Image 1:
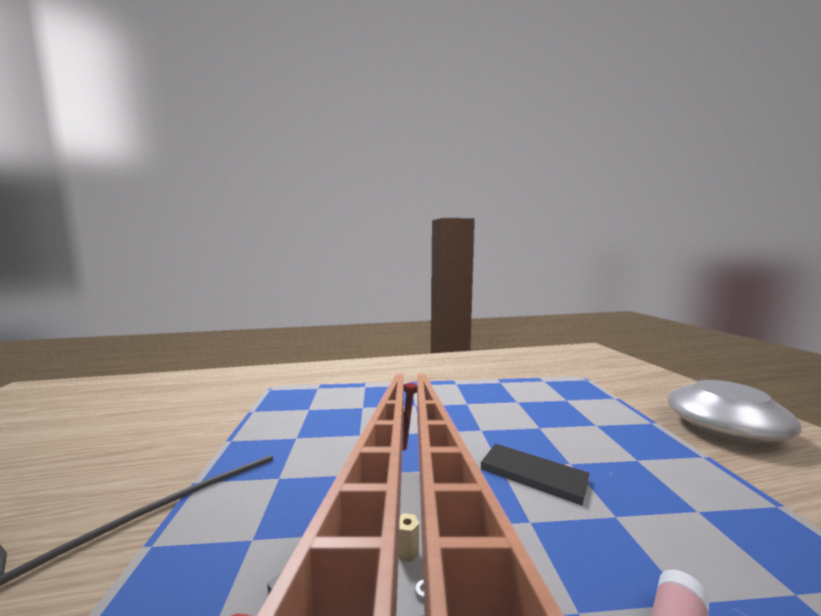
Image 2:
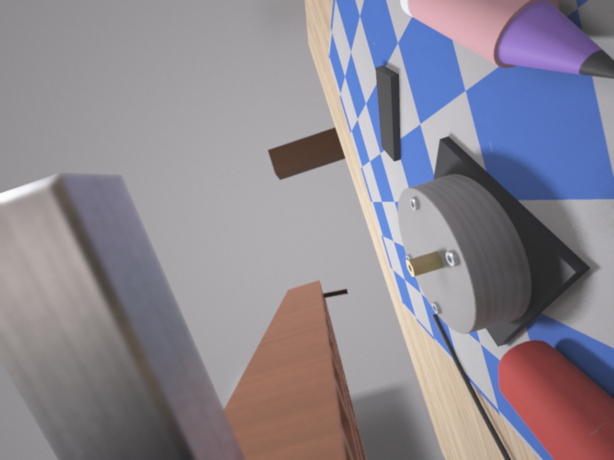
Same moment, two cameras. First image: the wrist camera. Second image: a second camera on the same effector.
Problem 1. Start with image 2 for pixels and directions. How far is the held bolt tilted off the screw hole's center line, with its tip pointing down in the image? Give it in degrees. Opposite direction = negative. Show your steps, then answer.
Tip at (347, 291)
10 mm back along its center line: (327, 295)
If it were straight, that would be at (327, 297)
The difference has a component of 2.2 px up in the image
At about 2.11 px/mm, that's 2.2 / 2.11 = 1.0 mm
Its rear end leans asin(1.0 / 10) = 6° that way, so its tip points down in the image
=> 6
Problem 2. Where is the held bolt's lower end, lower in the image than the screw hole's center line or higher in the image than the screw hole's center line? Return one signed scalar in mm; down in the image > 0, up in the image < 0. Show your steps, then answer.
Tip at (347, 291), screw hole at (410, 268)
Gap along the axis ≈ 32.3 mm
Pushed straight in, it lands at (411, 271)
Its miss has a component of 4.0 px down in the image
Scale that way ≈ 2.14 px/mm
Offset = 4.0 / 2.14 = 1.9 mm
=> 1.9
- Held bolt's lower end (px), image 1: (403, 448)
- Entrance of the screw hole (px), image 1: (407, 521)
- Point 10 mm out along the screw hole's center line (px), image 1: (407, 499)
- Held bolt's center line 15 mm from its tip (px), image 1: (407, 411)
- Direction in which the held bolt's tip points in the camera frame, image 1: [-0.12, 0.98, 0.18]
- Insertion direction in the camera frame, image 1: [0.00, 0.98, 0.18]
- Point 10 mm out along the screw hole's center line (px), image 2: (390, 274)
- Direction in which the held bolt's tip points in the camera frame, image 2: [0.98, -0.19, -0.03]
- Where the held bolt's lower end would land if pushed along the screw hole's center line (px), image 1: (403, 524)
